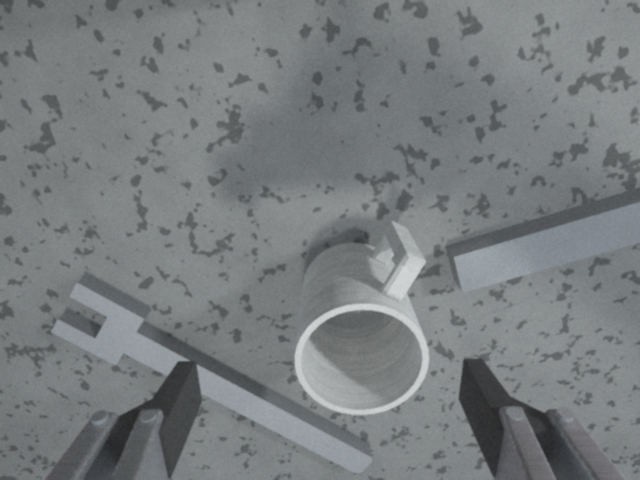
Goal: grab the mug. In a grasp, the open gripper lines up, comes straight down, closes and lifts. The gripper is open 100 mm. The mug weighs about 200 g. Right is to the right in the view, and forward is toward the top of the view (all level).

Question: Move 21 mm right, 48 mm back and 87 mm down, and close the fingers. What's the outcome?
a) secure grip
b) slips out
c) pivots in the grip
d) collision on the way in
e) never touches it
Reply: a

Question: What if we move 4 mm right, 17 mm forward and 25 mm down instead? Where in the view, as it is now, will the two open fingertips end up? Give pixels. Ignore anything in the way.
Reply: [220, 309] and [455, 307]

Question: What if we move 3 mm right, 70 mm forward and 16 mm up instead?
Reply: [166, 220] and [520, 214]

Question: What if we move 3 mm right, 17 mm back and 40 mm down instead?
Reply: [233, 354] and [437, 352]

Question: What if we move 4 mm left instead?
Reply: [189, 381] and [450, 379]

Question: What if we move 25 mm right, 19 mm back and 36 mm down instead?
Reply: [277, 363] and [484, 361]

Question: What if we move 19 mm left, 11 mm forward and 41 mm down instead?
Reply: [181, 304] and [394, 301]

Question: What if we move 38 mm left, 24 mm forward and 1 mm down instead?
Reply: [90, 327] and [363, 324]

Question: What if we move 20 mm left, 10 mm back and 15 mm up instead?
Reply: [133, 432] and [414, 430]
